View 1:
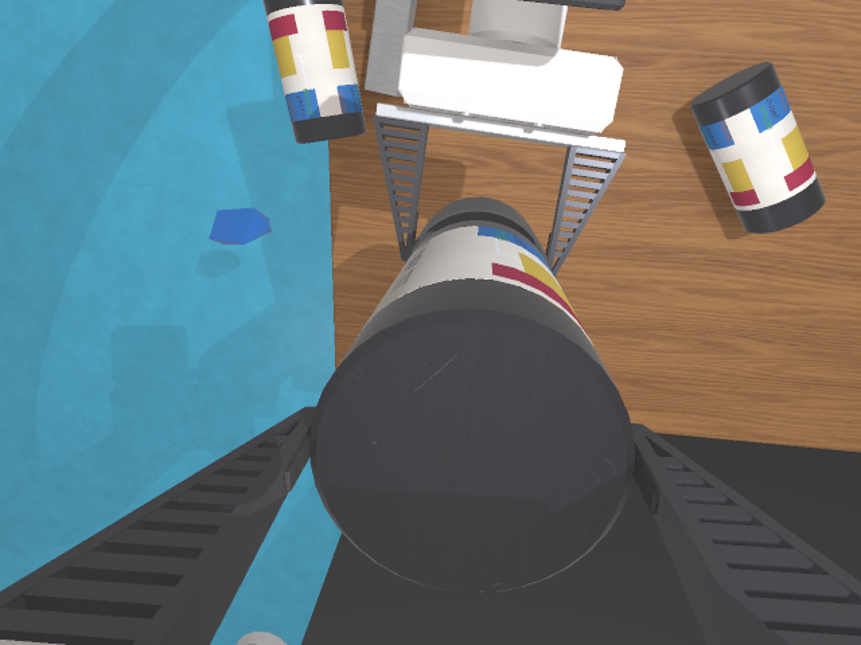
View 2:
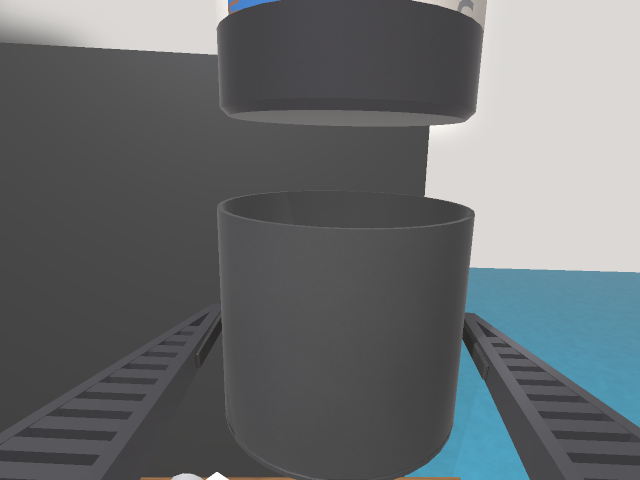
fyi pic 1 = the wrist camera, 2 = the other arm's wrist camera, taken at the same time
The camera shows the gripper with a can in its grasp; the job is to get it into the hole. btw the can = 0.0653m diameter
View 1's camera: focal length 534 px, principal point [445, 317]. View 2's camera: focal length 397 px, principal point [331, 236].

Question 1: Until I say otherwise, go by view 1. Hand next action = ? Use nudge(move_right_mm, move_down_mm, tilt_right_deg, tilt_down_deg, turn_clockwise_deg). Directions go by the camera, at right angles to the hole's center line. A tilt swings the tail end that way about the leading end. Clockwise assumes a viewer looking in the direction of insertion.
nudge(-0.2, 0.0, 0, 0, 0)
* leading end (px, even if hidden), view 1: [475, 296]
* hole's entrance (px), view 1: [476, 283]
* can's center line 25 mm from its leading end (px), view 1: [475, 314]
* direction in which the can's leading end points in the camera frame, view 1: [0.07, -0.30, 0.95]
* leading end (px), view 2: [346, 120]
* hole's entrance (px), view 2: [344, 204]
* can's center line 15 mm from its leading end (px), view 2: [348, 60]
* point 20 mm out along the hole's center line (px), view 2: [346, 130]
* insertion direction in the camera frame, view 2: [-0.02, 0.97, 0.22]
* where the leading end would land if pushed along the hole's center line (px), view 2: [343, 204]
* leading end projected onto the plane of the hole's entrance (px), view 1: [476, 283]
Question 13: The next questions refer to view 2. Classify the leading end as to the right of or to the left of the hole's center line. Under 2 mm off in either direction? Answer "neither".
neither
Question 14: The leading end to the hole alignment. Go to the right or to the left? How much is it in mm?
0.3 mm right
